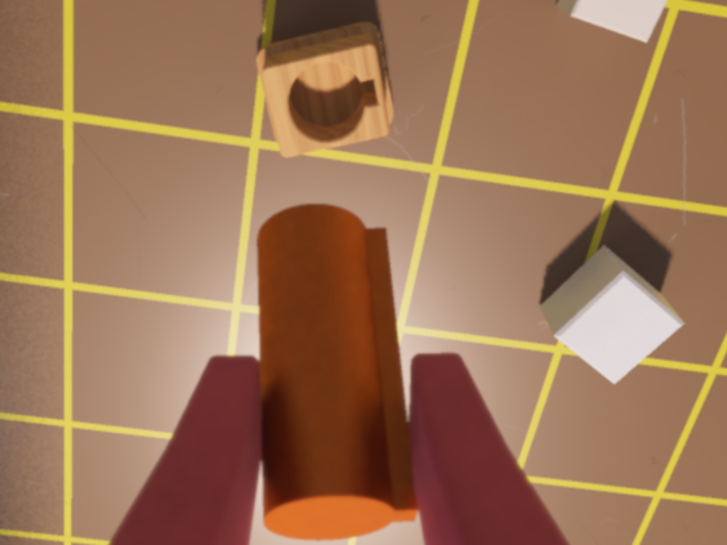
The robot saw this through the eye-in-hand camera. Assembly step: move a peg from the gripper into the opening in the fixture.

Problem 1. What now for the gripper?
Swing the peg's back end 2.9° left and 30.5° up in the image, pivoting on its leading end. Roll it 11.2° counterclockwise, as seen from its back end. Shift the peg 3.4 mm right and 0.5 mm up in the image. Then guide it straight in.
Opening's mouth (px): (326, 102)
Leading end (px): (312, 239)
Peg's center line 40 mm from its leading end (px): (326, 476)
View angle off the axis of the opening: 13.4°
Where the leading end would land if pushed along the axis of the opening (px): (312, 104)
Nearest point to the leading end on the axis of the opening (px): (334, 236)
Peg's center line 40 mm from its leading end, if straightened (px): (311, 368)
